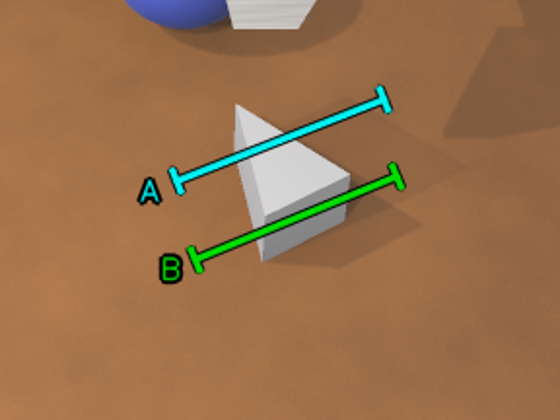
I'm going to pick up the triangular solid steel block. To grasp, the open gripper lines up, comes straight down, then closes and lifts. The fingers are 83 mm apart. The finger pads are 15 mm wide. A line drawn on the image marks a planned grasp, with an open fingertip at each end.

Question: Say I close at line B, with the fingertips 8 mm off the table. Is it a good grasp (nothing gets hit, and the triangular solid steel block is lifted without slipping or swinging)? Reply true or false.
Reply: true
